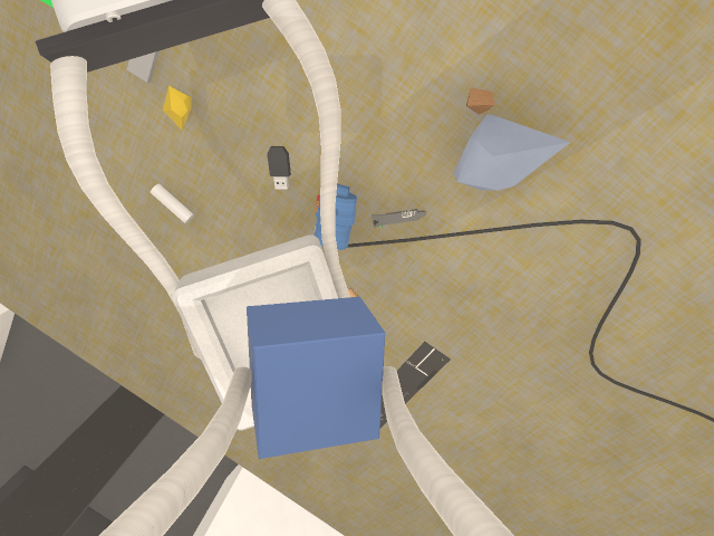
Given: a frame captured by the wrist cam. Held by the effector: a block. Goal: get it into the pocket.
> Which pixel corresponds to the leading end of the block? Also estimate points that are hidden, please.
(305, 351)
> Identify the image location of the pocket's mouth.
(271, 331)
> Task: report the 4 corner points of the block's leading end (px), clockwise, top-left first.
(247, 306), (358, 297), (355, 389), (252, 403)
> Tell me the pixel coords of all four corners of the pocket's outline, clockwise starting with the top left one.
(199, 302), (305, 268), (337, 358), (240, 391)
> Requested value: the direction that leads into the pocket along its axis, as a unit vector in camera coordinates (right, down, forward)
[-0.16, -0.33, 0.93]
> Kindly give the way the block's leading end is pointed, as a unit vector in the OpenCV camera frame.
[-0.27, -0.34, 0.90]
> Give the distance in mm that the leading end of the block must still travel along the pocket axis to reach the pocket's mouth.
30.1 mm
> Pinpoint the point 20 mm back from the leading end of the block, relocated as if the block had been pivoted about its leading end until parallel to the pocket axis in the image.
(309, 386)
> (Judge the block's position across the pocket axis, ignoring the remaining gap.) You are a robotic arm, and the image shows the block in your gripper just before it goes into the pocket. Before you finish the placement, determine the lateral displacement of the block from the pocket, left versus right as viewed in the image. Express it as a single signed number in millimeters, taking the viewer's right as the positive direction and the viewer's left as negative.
+10.8 mm
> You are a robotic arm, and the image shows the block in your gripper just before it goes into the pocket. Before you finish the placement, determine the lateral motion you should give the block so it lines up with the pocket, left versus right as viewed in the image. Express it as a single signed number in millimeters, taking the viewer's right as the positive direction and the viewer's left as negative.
-10.8 mm
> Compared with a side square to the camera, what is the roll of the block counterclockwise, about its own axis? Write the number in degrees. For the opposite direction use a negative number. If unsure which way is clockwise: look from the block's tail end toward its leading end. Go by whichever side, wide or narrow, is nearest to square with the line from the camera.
-17
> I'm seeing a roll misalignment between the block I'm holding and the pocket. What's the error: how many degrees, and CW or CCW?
18° CW
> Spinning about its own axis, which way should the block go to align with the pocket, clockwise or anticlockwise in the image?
It should go anticlockwise.
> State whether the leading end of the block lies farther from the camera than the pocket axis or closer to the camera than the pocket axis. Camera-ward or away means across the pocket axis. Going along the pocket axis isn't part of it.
Closer
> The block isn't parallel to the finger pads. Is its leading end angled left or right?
Left
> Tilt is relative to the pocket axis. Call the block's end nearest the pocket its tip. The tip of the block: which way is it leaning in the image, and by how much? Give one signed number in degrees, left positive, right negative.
7°
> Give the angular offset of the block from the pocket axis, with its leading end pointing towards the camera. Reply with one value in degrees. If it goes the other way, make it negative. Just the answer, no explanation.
+1
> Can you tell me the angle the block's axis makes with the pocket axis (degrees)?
7°
